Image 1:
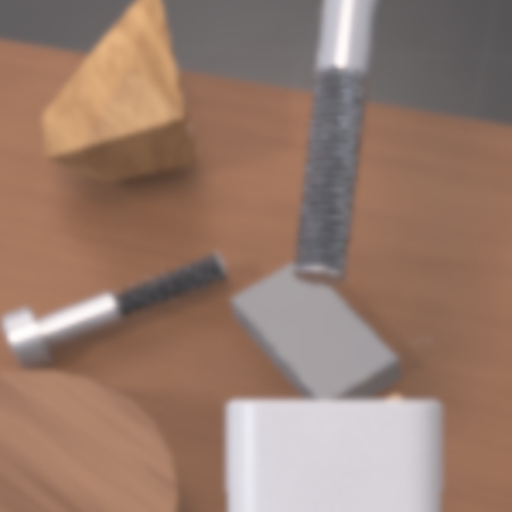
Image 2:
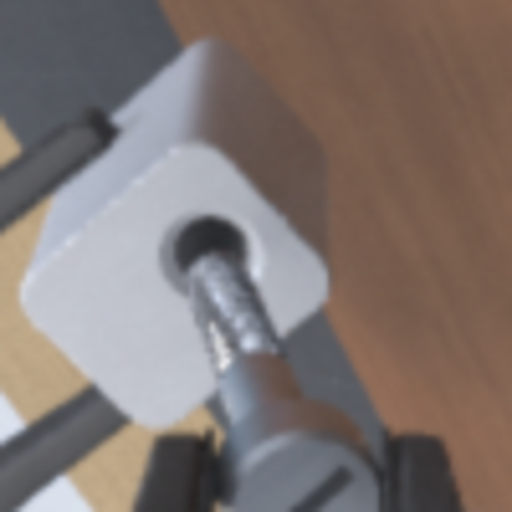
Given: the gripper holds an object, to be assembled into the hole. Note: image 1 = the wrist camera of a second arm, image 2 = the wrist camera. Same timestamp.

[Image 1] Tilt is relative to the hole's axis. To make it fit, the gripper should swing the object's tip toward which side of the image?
Right
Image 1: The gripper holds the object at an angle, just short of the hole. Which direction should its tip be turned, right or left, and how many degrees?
Right, 7 degrees
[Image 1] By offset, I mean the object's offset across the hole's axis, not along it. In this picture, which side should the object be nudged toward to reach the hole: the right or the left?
It should be nudged toward the right.
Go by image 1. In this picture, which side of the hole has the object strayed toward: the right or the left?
It has strayed toward the left.
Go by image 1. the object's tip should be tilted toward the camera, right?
no
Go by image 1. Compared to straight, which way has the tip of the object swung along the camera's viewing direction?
Toward the camera
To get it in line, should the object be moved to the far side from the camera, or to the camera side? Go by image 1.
To the camera side, 4 mm.
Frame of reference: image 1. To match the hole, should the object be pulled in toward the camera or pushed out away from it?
Pulled in
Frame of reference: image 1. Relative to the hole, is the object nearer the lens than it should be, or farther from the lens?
Farther
